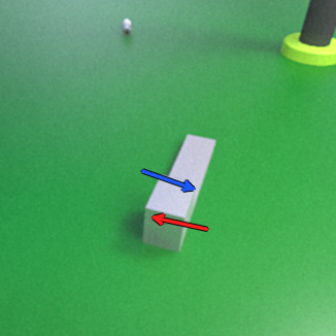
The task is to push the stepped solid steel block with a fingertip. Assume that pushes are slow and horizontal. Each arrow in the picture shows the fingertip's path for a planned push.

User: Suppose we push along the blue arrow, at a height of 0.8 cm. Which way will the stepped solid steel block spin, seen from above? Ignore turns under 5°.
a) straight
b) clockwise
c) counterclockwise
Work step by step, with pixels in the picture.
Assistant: The push goes from [143, 171] to [192, 188].
In the picture, it goes mostly right.
The center of mass is at [179, 193]. Projected to the push's height, it's at [178, 197].
The push's line passes above the center of mass.
Pushing right, above the center of mass, turns it clockwise.
Answer: b
